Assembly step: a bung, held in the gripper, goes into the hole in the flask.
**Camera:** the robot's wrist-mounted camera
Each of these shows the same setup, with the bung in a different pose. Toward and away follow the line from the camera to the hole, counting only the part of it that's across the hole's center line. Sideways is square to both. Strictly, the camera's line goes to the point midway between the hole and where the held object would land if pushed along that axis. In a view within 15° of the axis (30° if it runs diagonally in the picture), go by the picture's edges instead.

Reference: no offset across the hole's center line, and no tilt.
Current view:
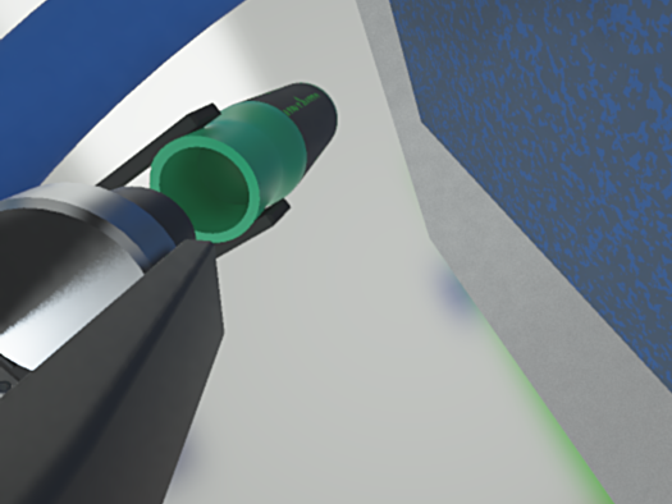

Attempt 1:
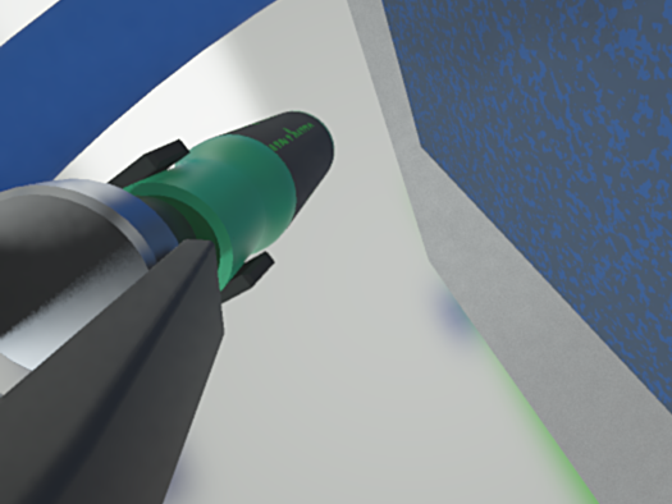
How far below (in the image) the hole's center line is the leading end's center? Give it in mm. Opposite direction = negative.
-2.2

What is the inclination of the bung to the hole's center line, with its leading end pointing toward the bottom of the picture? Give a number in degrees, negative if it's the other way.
4

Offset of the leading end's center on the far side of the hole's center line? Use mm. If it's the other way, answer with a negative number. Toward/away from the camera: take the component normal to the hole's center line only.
0.4
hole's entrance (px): [164, 249]

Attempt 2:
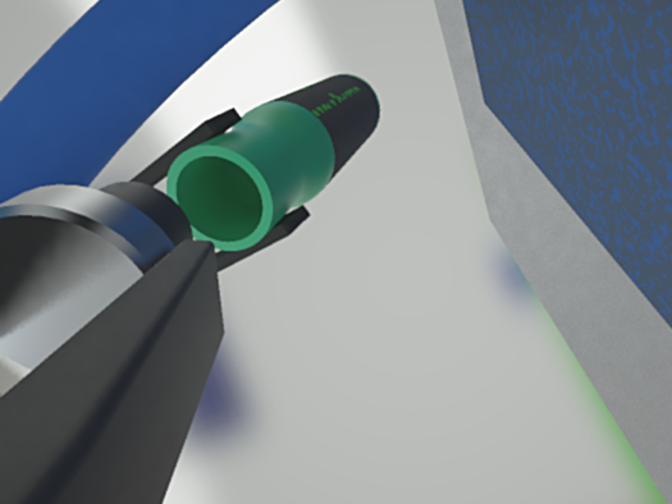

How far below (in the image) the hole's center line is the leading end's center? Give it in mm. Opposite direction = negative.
-3.5

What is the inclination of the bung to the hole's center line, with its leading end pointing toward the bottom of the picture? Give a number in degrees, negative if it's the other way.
-6
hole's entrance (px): [219, 200]

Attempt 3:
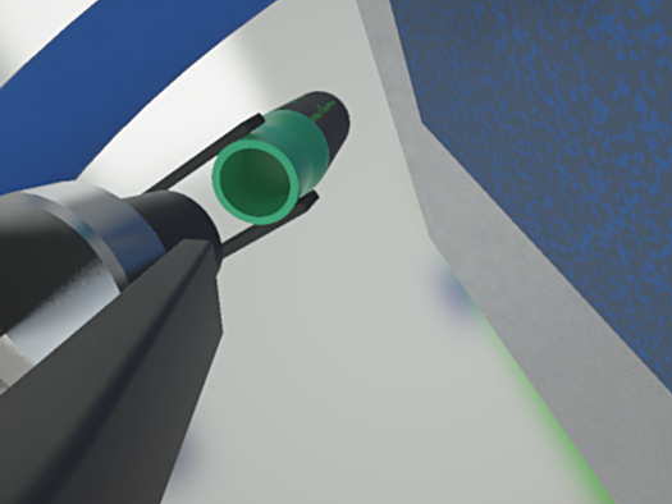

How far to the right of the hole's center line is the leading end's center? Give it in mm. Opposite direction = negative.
3.5

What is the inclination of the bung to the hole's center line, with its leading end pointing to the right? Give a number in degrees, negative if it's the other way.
18

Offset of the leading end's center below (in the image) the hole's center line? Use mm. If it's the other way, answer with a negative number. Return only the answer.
-5.2
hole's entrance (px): [255, 183]

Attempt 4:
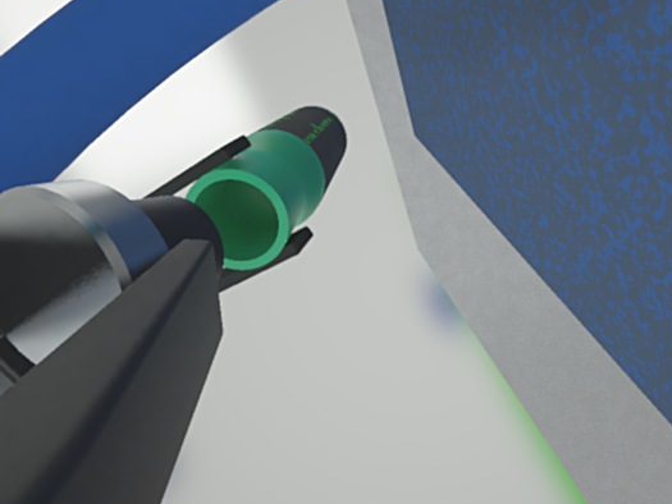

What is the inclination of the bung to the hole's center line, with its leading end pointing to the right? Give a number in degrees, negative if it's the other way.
19

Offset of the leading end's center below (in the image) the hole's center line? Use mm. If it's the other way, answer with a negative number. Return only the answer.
-5.3
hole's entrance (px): [235, 221]

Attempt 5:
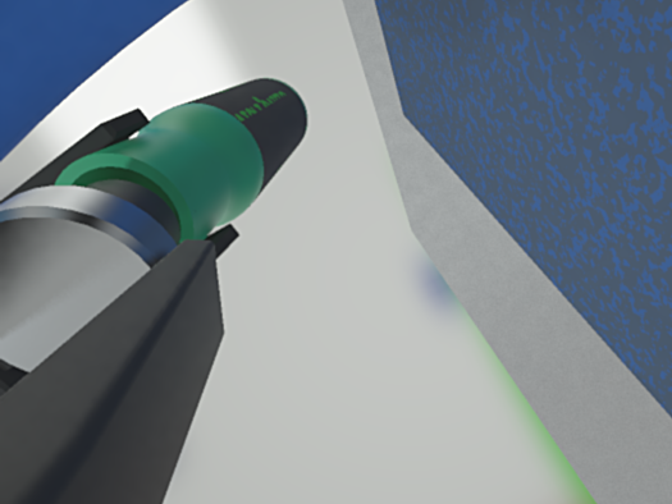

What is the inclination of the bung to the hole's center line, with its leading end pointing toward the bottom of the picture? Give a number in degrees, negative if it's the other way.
-7

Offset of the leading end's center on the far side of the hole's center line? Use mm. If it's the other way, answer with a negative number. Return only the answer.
-2.3
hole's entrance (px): [123, 221]
